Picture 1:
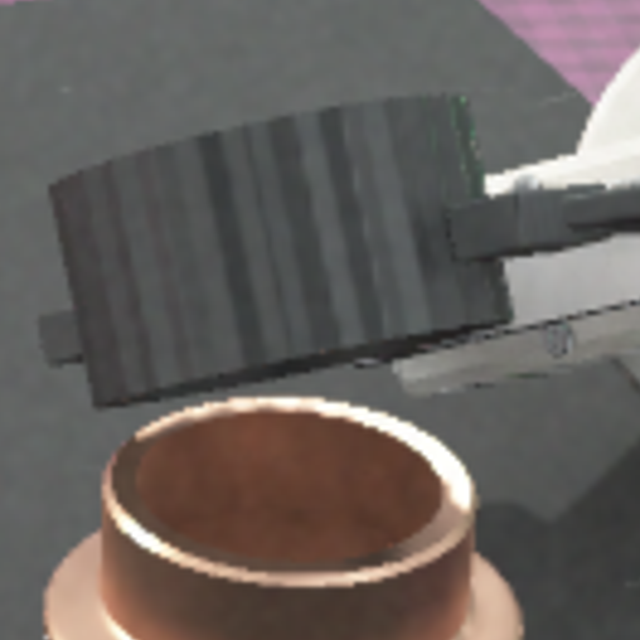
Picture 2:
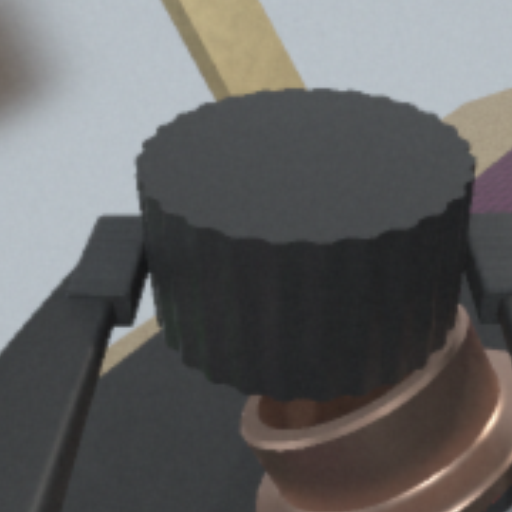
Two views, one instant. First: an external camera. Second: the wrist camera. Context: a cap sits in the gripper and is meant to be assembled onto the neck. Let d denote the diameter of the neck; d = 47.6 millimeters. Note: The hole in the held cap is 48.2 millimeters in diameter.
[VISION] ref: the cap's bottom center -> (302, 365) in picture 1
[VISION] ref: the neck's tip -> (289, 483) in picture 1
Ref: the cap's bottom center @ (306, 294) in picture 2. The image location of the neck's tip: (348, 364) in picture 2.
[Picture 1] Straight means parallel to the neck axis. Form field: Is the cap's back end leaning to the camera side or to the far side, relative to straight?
The back end leans 30° to the far side.
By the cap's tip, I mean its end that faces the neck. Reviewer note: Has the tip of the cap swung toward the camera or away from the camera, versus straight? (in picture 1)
The tip has swung 30° toward the camera.
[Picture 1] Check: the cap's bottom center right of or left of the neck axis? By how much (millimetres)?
Right, 0.9 mm
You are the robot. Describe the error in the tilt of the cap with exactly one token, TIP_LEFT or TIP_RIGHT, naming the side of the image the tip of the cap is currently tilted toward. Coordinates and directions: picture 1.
TIP_RIGHT
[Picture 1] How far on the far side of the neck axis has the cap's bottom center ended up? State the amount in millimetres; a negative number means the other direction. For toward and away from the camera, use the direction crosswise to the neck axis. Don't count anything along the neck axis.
+1.5
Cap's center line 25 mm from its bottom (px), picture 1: (262, 172)
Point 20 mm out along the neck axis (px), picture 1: (297, 344)
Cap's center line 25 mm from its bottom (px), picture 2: (305, 169)
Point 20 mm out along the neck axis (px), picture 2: (297, 273)
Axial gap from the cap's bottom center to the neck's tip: 16.3 mm
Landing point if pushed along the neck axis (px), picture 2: (348, 368)
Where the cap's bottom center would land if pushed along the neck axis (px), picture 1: (296, 477)
